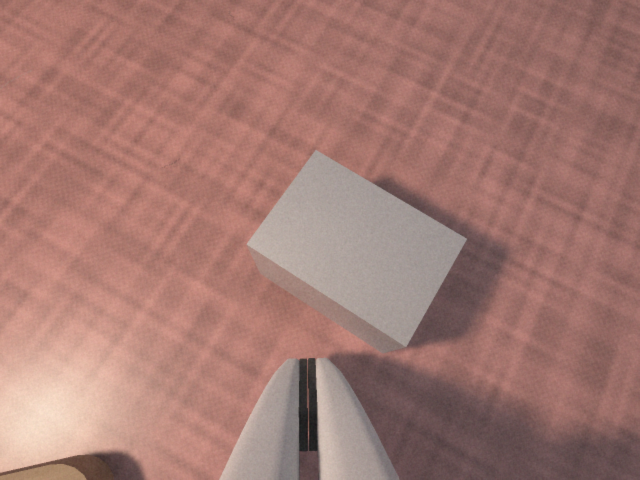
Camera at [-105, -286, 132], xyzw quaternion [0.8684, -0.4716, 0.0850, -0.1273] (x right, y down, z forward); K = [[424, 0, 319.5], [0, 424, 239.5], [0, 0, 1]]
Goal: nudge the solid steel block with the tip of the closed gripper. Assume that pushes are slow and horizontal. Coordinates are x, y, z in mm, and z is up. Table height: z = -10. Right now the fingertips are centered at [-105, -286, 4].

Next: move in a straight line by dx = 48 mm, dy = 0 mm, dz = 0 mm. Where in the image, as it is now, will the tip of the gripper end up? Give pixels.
[391, 241]

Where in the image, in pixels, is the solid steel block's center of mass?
[351, 258]

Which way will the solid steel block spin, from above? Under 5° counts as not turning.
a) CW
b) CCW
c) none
b

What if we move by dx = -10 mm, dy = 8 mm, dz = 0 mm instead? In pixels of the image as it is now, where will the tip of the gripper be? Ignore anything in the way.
[264, 392]
